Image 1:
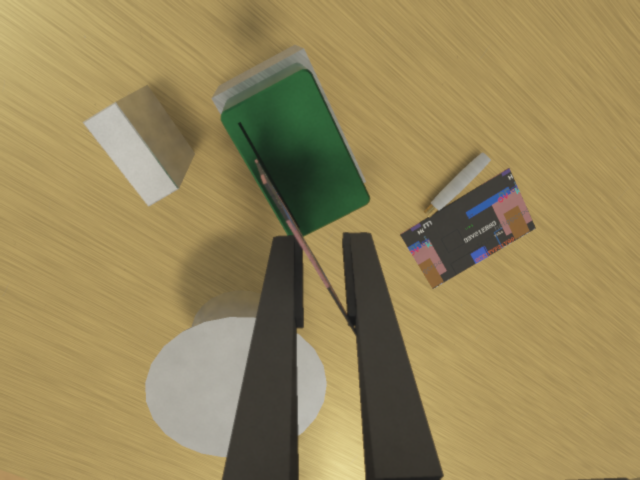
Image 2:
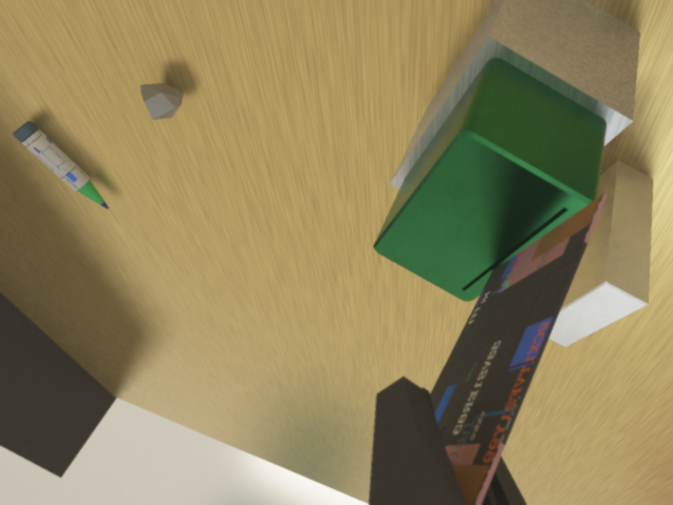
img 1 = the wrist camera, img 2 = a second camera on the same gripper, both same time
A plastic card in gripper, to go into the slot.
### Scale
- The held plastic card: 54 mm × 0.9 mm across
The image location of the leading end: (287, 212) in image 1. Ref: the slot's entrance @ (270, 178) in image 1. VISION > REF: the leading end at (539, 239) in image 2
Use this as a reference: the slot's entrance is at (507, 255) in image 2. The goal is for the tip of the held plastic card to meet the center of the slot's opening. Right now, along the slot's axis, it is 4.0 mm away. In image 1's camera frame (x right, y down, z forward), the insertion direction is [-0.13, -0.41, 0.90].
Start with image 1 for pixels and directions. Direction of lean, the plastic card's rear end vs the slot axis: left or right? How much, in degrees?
right, 3 degrees
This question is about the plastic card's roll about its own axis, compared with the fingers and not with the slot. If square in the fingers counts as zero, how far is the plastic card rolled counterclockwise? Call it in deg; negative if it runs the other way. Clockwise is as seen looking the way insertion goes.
27
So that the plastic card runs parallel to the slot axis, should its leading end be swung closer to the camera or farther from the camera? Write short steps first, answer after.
Leading end at (287, 212)
50 mm back along its center line: (300, 238)
If it were straight, that would be at (296, 263)
The difference has a component of 22.8 px closer to the camera
At about 2.59 px/mm, that's 22.8 / 2.59 = 8.8 mm
Its rear end leans asin(8.8 / 50) = 10° that way, so its leading end points farther from the camera
So: closer
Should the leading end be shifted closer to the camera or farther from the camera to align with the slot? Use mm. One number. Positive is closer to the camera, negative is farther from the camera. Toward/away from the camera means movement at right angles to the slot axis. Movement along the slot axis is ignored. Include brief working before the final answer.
Image 1: leading end at (287, 212), slot at (270, 178)
Image 2: leading end at (539, 239), slot at (507, 255)
Let g be the gap along the axis, d the offset away from image 1's camera, and s the offset to the right in image 1
s ≈ 5.2 mm
In image 1 it looks 15.9 mm out along the axis: 0.29 g + 0.96 d - 0.04 s = 15.9
In image 2 it looks -6.4 mm out along the axis: 0.76 g - 0.45 d - 0.46 s = -6.4
Solving: g = 4.0 mm, d = 15.6 mm
So: 15.6
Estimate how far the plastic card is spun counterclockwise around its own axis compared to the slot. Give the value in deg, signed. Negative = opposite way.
2
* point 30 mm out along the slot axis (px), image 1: (273, 200)
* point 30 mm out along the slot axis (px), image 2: (486, 333)
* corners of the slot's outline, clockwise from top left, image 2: (462, 288), (561, 209), (566, 211), (465, 290)
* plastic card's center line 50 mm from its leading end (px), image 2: (469, 391)
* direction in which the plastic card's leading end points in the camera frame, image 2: [0.52, -0.74, 0.43]
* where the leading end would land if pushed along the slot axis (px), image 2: (542, 229)
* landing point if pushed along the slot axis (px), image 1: (286, 209)
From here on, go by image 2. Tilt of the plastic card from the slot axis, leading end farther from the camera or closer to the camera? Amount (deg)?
closer, 5 degrees
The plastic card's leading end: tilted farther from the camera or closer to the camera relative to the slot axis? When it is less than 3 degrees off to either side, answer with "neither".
closer
